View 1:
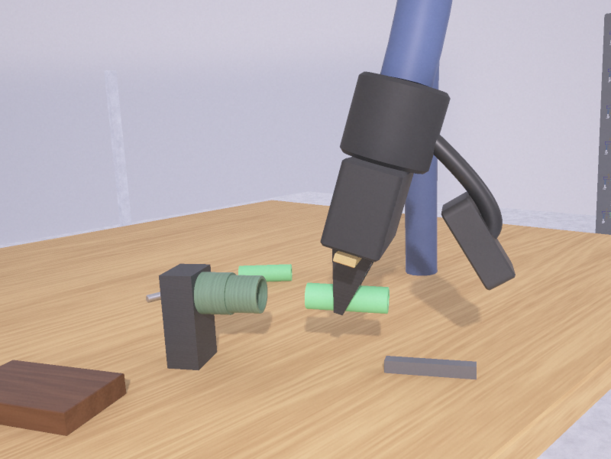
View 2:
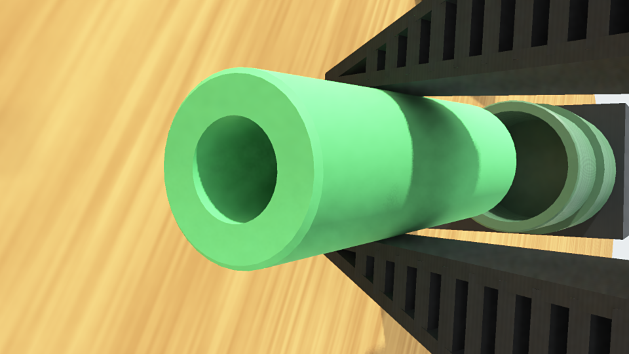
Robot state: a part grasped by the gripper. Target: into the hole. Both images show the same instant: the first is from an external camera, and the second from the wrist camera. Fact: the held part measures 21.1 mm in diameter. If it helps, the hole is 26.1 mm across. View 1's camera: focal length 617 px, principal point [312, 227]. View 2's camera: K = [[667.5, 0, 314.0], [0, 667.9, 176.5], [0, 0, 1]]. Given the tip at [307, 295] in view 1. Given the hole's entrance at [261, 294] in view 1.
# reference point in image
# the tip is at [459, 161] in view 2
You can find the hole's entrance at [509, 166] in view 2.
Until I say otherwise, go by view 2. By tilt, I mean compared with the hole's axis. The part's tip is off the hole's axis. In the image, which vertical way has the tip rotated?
Up
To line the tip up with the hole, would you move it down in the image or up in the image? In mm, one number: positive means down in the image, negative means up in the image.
0.0
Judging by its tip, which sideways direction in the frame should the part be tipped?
Left
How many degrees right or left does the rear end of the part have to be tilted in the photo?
2.5° right.
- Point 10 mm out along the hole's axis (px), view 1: [273, 294]
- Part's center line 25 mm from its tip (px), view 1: [337, 297]
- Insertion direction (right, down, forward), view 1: [-0.97, 0.00, 0.24]
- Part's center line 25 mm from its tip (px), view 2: [401, 163]
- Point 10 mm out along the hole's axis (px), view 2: [498, 165]
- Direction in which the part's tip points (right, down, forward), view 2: [0.54, -0.03, 0.84]
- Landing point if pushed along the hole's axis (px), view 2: [510, 166]
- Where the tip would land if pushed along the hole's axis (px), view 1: [261, 294]
